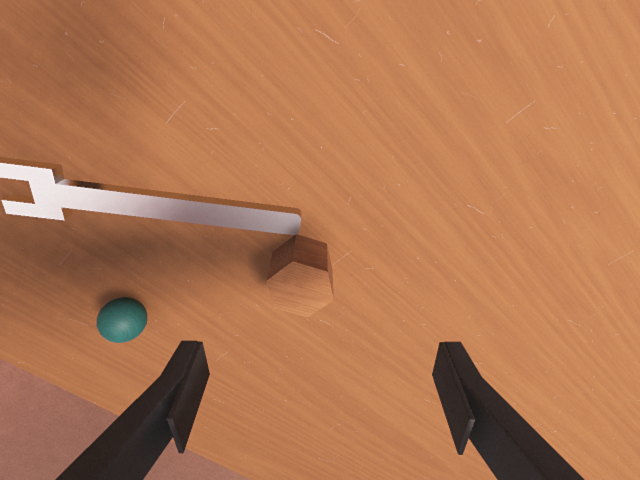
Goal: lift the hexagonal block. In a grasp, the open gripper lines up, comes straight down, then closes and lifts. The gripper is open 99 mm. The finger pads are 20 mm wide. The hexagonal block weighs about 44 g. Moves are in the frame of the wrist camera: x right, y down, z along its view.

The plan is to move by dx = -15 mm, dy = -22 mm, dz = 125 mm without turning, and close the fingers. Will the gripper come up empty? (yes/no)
no

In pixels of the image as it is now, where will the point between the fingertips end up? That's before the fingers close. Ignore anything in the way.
(302, 276)

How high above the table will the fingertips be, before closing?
23 mm

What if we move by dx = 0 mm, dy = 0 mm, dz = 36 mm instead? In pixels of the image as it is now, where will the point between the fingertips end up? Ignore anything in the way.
(320, 335)

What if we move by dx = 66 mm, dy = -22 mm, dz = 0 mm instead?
(473, 307)

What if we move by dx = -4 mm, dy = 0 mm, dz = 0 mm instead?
(312, 358)

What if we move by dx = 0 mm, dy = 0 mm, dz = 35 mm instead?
(320, 336)

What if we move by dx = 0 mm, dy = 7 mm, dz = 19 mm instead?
(320, 359)

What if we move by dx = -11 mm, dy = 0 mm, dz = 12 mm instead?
(298, 349)

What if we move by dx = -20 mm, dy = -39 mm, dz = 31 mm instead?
(282, 263)

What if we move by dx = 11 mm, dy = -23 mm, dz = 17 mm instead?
(342, 298)
